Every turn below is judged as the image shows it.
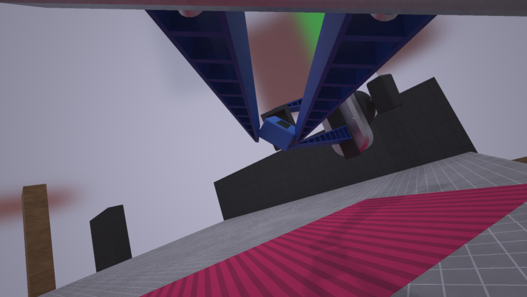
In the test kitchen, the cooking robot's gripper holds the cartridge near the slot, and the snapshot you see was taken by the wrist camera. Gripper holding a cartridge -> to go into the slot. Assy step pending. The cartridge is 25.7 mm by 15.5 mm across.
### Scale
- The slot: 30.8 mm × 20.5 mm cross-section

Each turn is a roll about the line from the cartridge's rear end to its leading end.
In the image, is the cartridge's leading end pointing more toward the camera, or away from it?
away

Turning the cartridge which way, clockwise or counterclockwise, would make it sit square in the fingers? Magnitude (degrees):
counterclockwise, 25 degrees
